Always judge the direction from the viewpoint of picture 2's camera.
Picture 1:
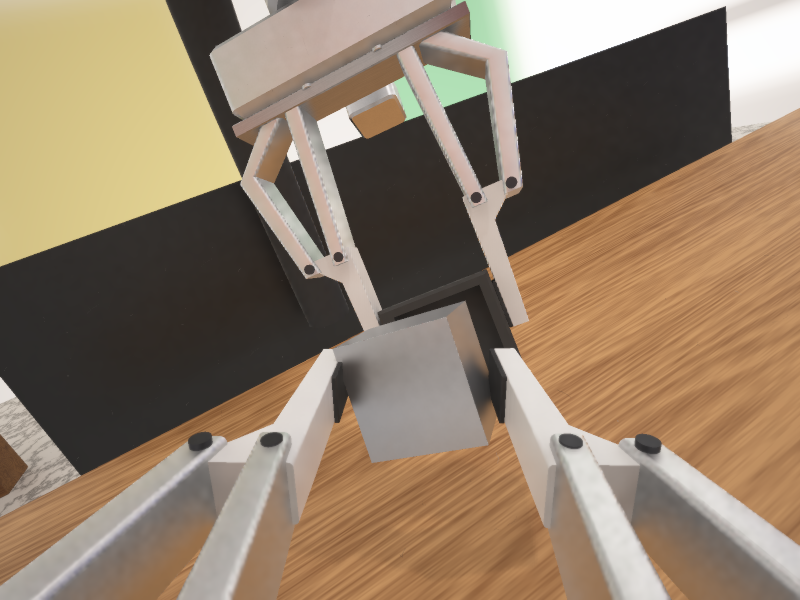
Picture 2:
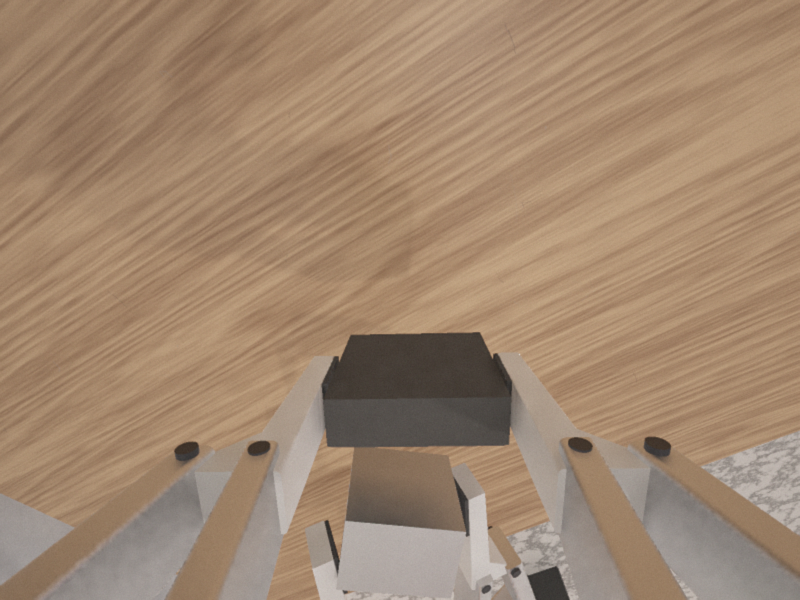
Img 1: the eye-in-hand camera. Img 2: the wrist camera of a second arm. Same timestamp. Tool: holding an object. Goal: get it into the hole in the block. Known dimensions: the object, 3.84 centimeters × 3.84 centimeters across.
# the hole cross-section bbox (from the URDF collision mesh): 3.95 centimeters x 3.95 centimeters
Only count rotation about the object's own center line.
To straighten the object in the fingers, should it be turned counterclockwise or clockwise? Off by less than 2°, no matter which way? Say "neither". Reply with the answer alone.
counterclockwise
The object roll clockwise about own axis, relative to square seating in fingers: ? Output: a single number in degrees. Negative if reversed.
19
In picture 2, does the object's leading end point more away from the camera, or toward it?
toward
